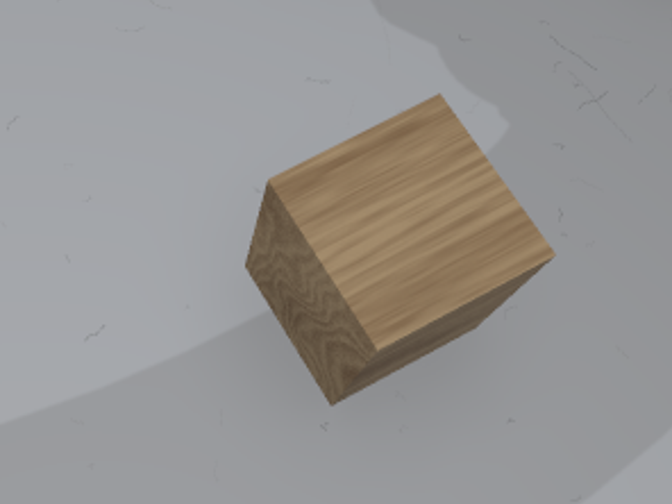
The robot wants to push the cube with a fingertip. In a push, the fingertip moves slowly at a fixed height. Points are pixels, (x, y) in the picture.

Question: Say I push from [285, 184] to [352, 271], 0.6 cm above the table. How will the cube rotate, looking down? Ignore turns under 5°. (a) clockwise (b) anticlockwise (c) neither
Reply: c
